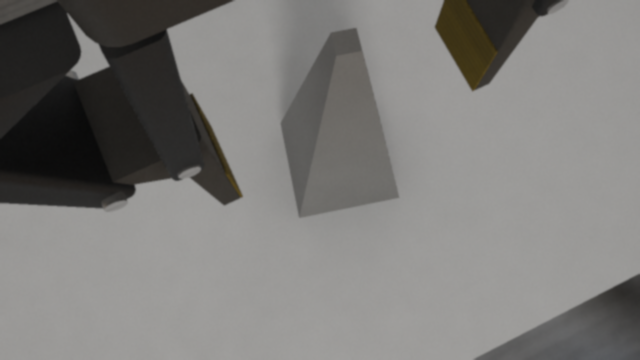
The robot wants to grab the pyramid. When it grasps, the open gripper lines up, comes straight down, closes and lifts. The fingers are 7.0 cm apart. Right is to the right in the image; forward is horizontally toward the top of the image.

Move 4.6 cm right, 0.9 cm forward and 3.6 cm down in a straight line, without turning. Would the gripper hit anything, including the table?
Yes
